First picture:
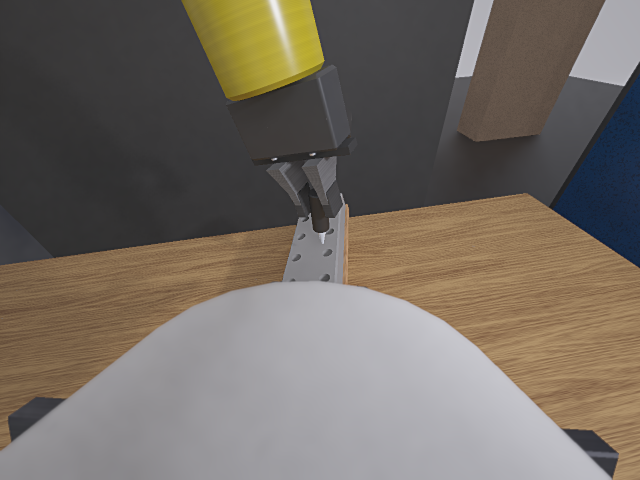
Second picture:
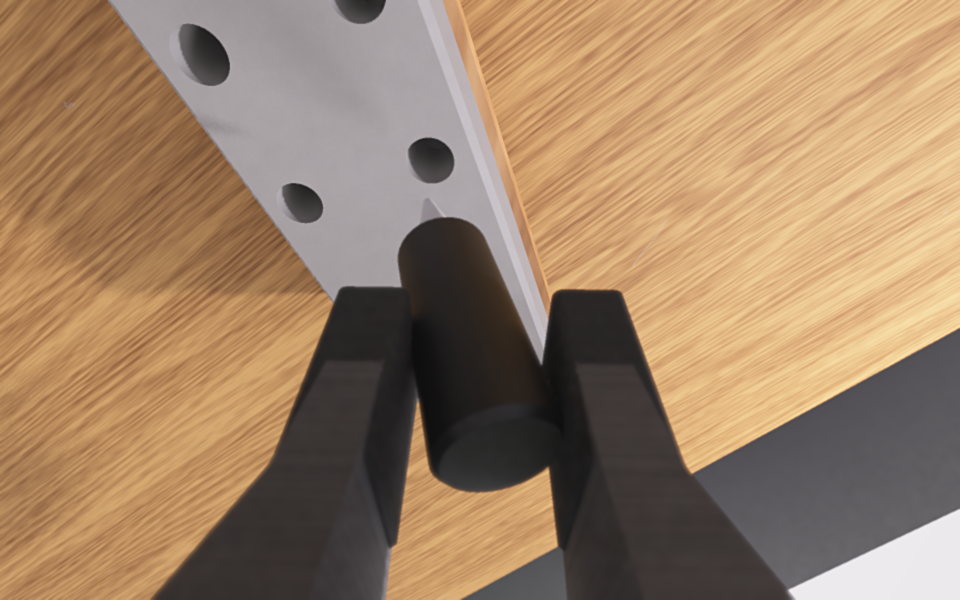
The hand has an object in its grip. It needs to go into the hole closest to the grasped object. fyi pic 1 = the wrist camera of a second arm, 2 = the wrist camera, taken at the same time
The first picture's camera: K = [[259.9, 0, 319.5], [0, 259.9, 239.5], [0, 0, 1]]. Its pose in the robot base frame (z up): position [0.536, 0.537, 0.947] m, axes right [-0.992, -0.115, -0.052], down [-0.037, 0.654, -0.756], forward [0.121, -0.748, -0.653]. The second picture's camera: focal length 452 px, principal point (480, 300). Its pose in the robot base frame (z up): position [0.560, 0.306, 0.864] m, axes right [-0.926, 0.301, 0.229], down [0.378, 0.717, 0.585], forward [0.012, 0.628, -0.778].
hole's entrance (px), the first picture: (327, 252)
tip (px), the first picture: (322, 243)
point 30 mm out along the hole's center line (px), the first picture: (318, 230)
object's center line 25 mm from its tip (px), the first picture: (320, 223)
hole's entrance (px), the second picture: (430, 161)
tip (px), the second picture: (427, 202)
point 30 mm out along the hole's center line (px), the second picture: (414, 234)
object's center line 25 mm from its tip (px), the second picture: (448, 271)
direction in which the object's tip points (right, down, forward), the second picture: [-0.22, -0.62, 0.75]
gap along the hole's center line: 14.9 mm
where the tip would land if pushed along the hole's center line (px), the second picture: (433, 169)
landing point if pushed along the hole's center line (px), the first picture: (326, 254)
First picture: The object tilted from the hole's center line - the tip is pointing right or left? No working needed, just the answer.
left
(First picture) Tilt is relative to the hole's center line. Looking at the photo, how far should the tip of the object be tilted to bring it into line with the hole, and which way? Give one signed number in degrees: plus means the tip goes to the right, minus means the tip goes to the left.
11.7°
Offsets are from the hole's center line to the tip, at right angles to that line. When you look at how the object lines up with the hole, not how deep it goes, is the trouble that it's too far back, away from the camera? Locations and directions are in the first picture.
No
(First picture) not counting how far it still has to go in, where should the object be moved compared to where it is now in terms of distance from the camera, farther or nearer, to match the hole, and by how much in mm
farther, 2.0 mm
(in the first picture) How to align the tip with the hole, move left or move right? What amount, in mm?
0.7 mm right
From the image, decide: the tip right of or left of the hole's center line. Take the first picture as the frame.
left
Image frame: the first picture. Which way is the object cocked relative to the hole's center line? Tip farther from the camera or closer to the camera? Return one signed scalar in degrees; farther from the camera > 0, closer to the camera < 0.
6.7
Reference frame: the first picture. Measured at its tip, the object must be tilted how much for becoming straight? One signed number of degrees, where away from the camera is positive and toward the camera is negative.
-6.7°
